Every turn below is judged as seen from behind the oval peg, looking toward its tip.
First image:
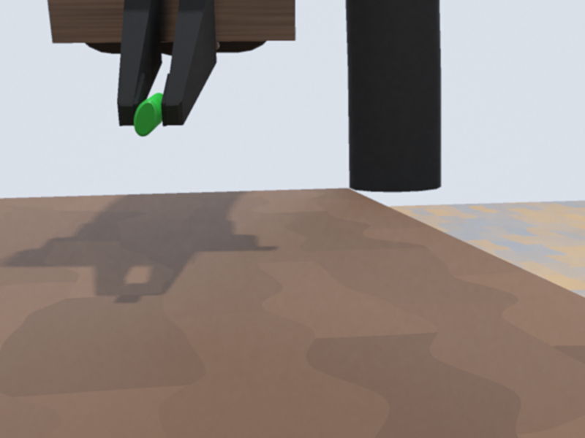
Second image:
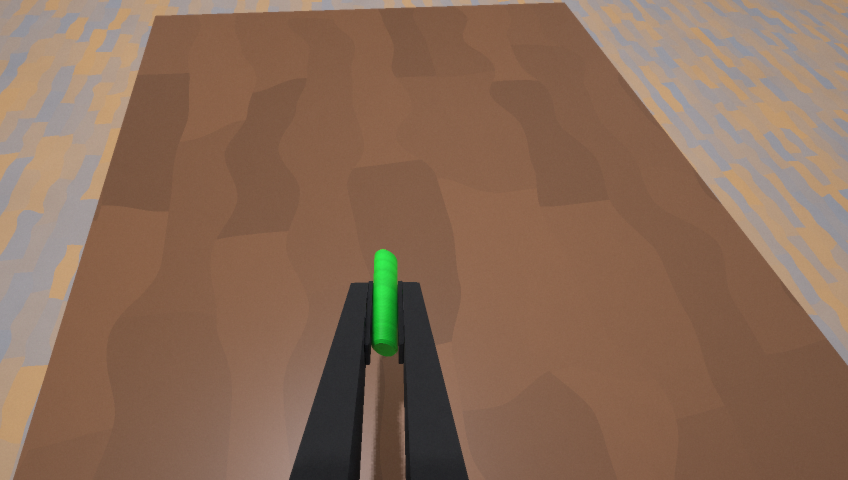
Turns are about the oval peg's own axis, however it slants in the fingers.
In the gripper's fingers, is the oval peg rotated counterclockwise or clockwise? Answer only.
counterclockwise
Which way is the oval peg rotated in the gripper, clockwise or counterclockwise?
counterclockwise
